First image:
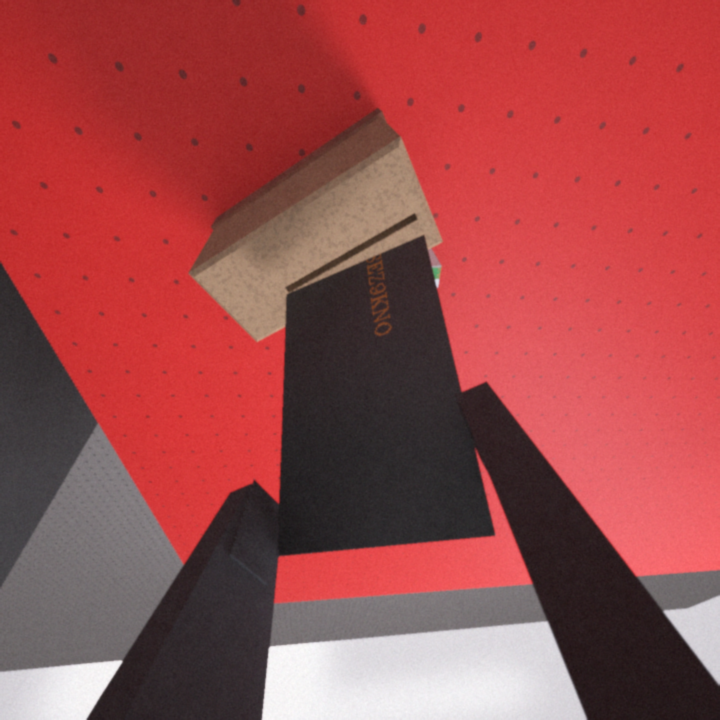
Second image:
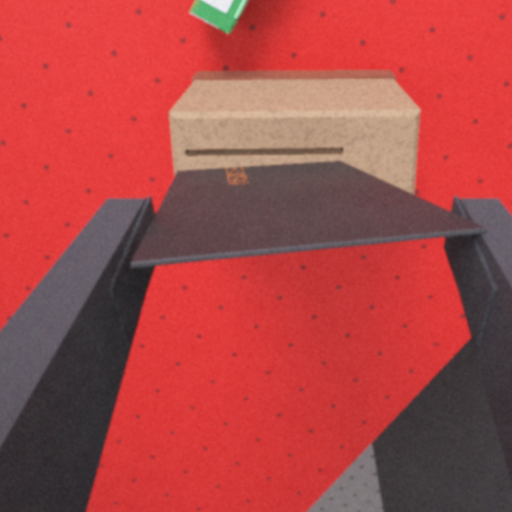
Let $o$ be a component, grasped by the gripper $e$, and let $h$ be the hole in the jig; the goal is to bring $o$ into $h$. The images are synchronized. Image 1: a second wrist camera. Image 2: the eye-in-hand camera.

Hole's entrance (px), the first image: (347, 255)
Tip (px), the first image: (350, 267)
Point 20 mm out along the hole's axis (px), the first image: (351, 281)
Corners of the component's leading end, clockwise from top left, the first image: (289, 292), (419, 235), (420, 237), (290, 293)
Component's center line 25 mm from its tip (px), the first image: (355, 326)
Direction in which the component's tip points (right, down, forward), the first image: [-0.07, -0.87, 0.49]
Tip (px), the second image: (261, 166)
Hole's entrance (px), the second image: (264, 152)
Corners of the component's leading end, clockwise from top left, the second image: (182, 170), (336, 160), (336, 163), (182, 173)
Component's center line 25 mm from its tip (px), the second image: (271, 179)
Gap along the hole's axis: 10.9 mm
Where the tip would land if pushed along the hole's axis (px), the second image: (263, 153)
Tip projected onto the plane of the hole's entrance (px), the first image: (348, 253)

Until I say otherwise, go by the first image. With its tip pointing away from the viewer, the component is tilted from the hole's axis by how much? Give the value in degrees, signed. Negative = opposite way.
-19

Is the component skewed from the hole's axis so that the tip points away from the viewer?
No
